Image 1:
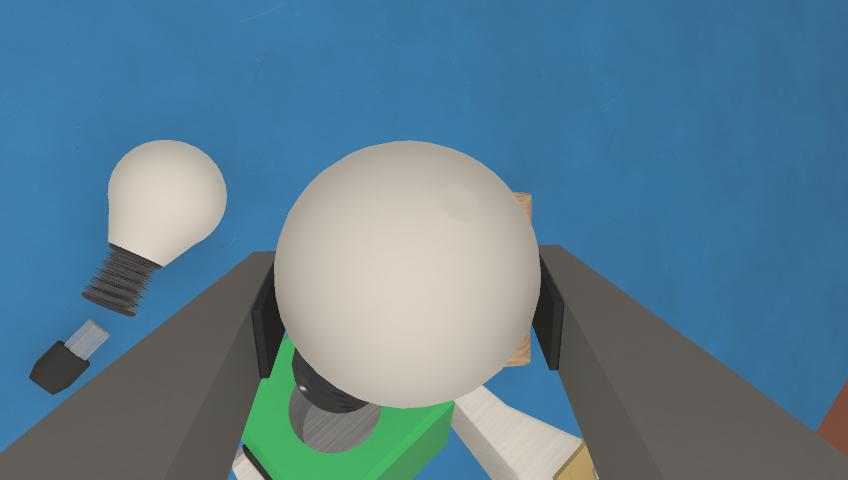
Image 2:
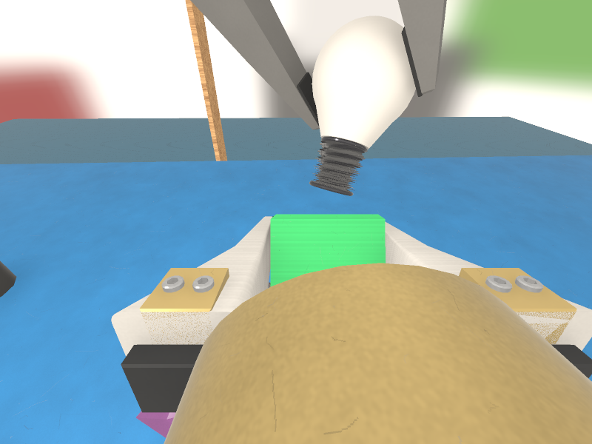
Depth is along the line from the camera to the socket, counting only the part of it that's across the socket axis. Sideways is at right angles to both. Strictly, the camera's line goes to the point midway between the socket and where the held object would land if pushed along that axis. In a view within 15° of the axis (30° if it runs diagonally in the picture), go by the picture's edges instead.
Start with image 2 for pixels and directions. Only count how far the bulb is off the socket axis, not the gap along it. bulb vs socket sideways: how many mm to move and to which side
5.3 mm, left
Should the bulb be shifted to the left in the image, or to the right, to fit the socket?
It should be shifted to the left.
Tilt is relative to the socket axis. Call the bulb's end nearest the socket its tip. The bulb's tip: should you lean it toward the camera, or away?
toward
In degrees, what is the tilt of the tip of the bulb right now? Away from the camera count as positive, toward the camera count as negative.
+11°
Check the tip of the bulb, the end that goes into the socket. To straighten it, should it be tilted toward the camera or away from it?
Toward the camera
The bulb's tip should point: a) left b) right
b
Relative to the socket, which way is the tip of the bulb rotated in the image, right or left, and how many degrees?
Left, 17 degrees
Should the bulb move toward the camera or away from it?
toward
